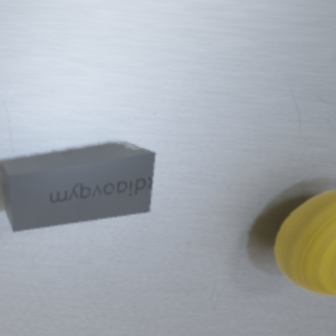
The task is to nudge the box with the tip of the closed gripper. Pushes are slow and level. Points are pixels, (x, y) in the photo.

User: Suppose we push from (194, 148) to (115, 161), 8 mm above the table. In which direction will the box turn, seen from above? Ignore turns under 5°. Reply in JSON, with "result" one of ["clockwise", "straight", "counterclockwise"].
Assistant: {"result": "straight"}
